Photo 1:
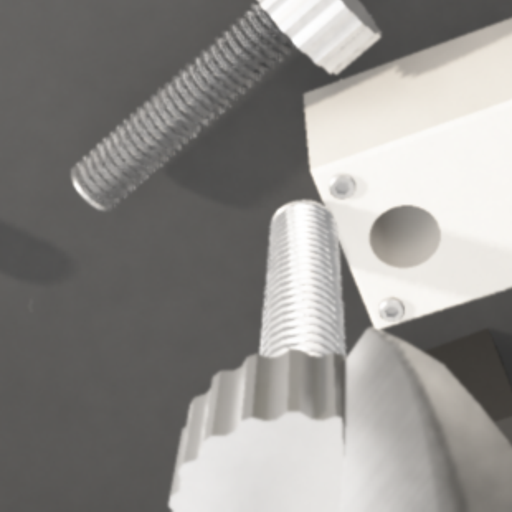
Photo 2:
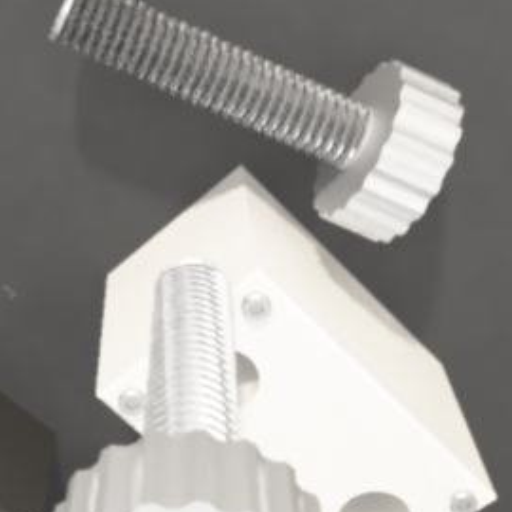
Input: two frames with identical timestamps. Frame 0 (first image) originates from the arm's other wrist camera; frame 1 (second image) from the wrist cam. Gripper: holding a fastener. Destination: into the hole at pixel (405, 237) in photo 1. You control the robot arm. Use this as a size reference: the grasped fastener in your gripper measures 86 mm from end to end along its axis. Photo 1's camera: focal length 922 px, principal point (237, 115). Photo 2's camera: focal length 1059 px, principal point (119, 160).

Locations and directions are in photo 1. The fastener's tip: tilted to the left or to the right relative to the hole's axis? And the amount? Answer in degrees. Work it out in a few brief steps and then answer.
Tip at (303, 228)
50 mm back along its center line: (302, 364)
If it were straight, that would be at (313, 360)
The difference has a component of 11.2 px to the left
At about 5.54 px/mm, that's 11.2 / 5.54 = 2.0 mm
Its tail end leans asin(2.0 / 50) = 2° that way, so its tip points to the right
Final answer: 2 degrees right
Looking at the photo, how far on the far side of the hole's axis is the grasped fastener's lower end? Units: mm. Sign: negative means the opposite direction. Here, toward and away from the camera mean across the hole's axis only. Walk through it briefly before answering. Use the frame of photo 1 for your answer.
Photo 1: tip at (303, 228), hole at (405, 237)
Photo 2: tip at (193, 291), hole at (220, 380)
Let g be the gap along the axis, d the offset away from photo 1's camera, and s the offset to the right in photo 1
s ≈ -22.6 mm
In photo 1 it looks -7.4 mm out along the axis: 0.49 g + 0.87 d + 0.09 s = -7.4
In photo 2 it looks -4.0 mm across the axis (right is positive): -0.89 d + 0.46 s = -4.0
Solving: g = 1.8 mm, d = -7.2 mm
Final answer: -7.2
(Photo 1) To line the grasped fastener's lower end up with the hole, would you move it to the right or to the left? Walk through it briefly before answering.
Tip at (303, 228), hole at (405, 237)
Gap along the axis ≈ 1.8 mm
Pushed straight in, it lands at (303, 225)
Its miss has a component of 97.8 px to the left
Scale that way ≈ 4.33 px/mm
Offset = 97.8 / 4.33 = 22.6 mm
Final answer: Right
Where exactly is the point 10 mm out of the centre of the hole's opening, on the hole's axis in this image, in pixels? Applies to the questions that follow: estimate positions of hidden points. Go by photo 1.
(411, 258)
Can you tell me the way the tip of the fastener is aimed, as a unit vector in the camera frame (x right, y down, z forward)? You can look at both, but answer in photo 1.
[0.07, -0.38, 0.92]
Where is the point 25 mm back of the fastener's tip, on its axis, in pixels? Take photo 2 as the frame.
(191, 359)
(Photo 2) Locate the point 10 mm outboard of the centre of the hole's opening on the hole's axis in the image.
(222, 410)
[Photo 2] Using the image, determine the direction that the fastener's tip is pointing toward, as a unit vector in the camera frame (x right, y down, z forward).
[0.07, -0.38, 0.92]
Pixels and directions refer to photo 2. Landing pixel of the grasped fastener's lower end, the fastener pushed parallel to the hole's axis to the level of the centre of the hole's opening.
(192, 286)
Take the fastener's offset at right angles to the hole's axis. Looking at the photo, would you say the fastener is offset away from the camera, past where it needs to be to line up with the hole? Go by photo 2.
No
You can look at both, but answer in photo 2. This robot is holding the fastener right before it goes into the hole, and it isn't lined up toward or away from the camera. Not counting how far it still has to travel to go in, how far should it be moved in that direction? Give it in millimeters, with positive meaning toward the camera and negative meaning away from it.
-23.3 mm
